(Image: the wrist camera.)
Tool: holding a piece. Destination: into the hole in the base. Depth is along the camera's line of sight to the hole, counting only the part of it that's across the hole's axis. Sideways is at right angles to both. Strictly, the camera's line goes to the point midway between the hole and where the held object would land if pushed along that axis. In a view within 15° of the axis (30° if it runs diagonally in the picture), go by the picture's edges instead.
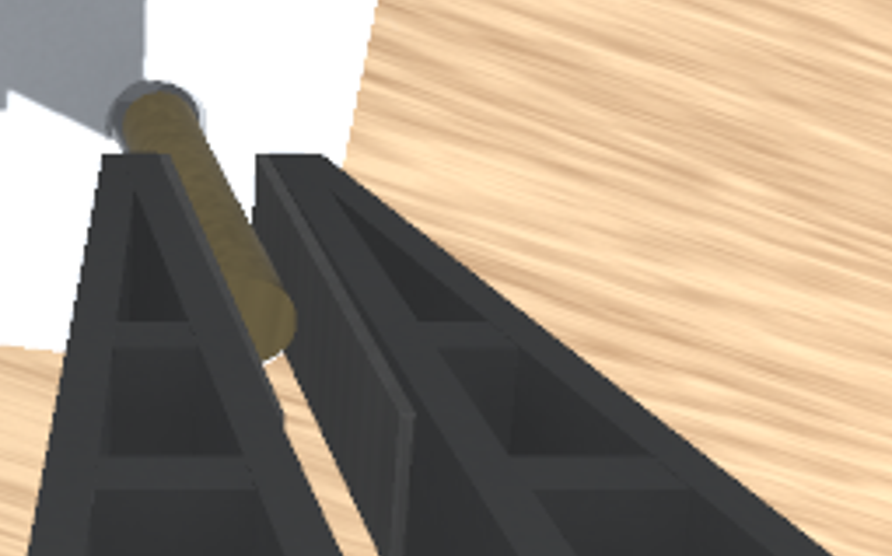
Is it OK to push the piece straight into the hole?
Yes. It's lined up and straight, so slide it straight in.
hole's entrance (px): (156, 125)
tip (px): (159, 126)
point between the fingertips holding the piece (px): (209, 216)
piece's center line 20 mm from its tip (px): (205, 226)
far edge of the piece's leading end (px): (173, 157)
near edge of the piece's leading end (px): (144, 94)
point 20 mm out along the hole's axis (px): (202, 226)
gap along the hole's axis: 0.2 mm
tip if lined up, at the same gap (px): (157, 126)
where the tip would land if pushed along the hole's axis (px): (158, 125)
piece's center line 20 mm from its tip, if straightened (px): (205, 226)
